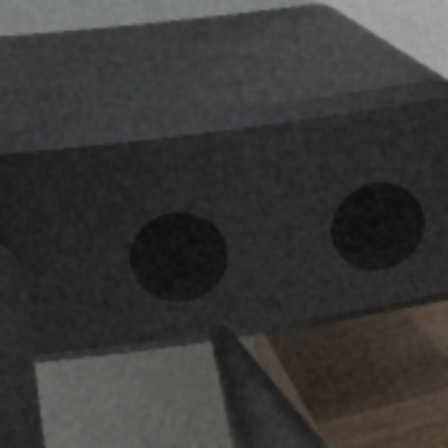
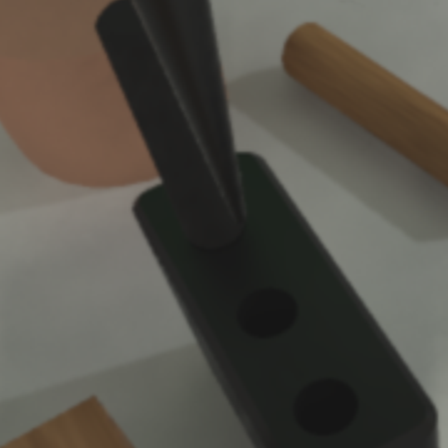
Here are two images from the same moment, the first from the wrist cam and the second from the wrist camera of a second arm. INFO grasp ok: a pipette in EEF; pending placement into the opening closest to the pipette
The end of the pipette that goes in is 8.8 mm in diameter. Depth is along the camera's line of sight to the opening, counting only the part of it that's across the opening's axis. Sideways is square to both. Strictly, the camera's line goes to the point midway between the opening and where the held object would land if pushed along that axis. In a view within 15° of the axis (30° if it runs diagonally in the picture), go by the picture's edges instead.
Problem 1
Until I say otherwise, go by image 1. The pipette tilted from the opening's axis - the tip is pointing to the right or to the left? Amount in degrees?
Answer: 0.1 deg right
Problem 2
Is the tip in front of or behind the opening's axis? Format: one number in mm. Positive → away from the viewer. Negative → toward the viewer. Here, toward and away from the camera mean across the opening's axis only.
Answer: -0.6
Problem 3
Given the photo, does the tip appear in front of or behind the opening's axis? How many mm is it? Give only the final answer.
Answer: 0.6 mm in front
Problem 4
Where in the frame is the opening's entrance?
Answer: [179, 257]
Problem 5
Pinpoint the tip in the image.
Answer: [220, 333]
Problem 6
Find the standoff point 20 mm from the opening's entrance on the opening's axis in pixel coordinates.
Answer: [213, 333]
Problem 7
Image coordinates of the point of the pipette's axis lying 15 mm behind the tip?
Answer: [254, 404]
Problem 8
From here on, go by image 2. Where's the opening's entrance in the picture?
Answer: [267, 312]
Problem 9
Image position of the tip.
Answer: [240, 218]
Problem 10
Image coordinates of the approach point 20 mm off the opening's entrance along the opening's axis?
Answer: [237, 228]
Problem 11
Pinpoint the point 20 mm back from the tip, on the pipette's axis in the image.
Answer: [203, 100]
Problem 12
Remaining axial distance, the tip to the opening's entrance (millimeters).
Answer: 22.0 mm
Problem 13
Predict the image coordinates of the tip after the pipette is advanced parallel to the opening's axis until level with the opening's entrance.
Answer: [272, 312]
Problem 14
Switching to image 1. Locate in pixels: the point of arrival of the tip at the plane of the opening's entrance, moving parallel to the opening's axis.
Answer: [182, 250]
